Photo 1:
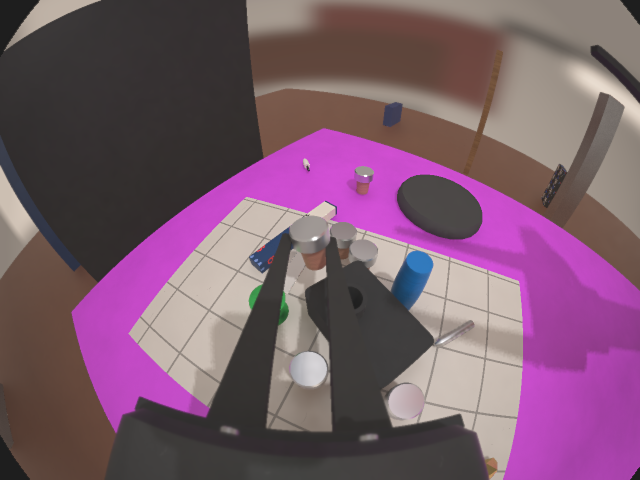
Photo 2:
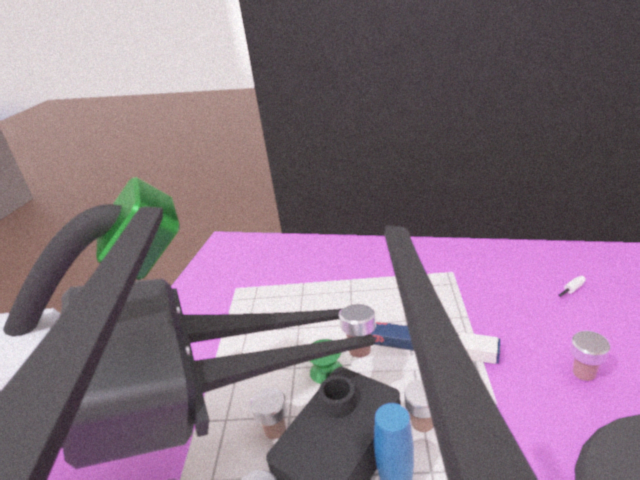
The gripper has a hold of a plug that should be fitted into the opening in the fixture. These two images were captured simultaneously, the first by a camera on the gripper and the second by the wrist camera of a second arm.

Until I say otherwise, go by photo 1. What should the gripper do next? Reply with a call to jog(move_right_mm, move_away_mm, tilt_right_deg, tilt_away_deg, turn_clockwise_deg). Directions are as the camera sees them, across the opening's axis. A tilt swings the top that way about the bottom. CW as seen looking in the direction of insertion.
jog(22.7, -26.8, 7, -4, 0)
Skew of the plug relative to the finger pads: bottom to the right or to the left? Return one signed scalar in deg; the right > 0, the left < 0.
14
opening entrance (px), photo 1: (349, 298)
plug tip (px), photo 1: (316, 261)
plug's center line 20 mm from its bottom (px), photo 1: (311, 241)
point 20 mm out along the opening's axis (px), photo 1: (351, 281)
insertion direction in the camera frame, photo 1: [-0.01, 0.66, 0.75]
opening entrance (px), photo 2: (336, 389)
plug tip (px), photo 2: (359, 350)
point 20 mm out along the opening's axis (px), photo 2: (333, 367)
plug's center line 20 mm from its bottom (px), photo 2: (358, 327)
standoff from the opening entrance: 2.7 mm
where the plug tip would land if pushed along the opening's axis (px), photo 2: (360, 353)
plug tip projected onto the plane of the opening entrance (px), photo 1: (316, 264)
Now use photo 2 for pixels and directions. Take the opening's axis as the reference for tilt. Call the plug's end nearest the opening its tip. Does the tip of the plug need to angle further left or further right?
Further right
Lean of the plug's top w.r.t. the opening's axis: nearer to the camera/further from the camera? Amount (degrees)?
further, 8 deg
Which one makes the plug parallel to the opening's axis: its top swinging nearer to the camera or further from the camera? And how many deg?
nearer, 8 deg
